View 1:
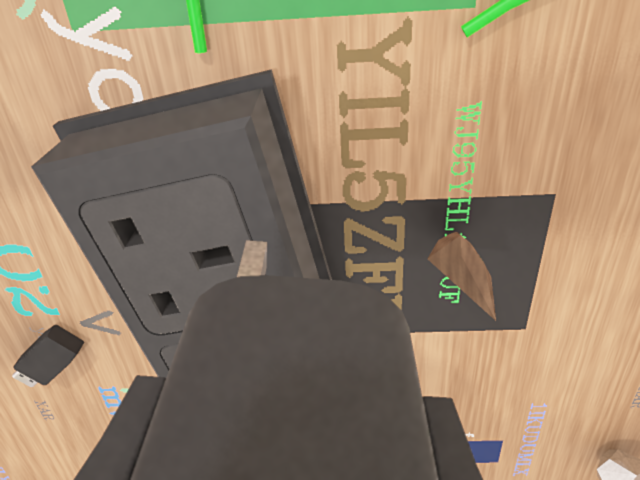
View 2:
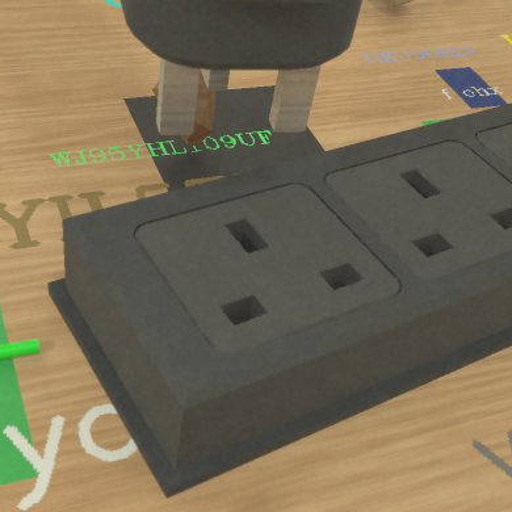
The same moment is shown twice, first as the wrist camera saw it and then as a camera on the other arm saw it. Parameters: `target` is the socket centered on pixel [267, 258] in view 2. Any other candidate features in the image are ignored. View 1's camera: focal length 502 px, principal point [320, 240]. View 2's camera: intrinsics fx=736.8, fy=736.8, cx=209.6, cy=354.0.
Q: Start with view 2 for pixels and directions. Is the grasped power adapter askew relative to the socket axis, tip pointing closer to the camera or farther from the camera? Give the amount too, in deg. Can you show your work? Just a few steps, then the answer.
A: Tip at [220, 101]
10 mm back along its center line: [227, 53]
If it were straight, that would be at [227, 53]
The difference has a component of 0.1 px farther from the camera
At about 2.65 px/mm, that's 0.1 / 2.65 = 0.0 mm
Its rear end leans asin(0.0 / 10) = 0° that way
Answer: 0 deg
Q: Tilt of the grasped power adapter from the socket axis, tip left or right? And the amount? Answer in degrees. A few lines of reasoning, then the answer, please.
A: Tip at [220, 101]
10 mm back along its center line: [227, 53]
If it were straight, that would be at [227, 53]
The difference has a component of 0.2 px left
At about 5.33 px/mm, that's 0.2 / 5.33 = 0.0 mm
Its rear end leans asin(0.0 / 10) = 0° that way
Answer: 0 deg
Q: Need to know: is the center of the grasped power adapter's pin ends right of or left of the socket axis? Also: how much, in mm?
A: 14.3 mm left
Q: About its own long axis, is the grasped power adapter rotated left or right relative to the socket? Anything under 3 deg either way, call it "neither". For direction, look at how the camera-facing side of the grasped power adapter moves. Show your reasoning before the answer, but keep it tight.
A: Across its tip, its midline runs from [150, 102] to [288, 100]
Matched to the socket, that would run from [157, 115] to [280, 89]
So it's rolled about 18° left
Answer: left
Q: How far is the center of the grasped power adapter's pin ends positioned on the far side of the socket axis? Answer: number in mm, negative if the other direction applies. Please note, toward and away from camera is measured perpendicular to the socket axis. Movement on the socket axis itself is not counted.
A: 25.6
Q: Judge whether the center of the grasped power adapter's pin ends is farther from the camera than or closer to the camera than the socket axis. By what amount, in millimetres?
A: 25.6 mm farther
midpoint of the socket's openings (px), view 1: [183, 263]
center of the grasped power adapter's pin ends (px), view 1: [301, 299]
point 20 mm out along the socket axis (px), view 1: [159, 321]
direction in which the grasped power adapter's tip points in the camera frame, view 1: [0.02, -0.55, 0.84]
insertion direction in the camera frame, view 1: [0.02, -0.55, 0.83]
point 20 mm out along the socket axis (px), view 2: [287, 171]
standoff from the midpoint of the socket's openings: 15.6 mm
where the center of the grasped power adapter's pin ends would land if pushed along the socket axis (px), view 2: [211, 167]
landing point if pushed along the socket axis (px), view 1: [305, 256]
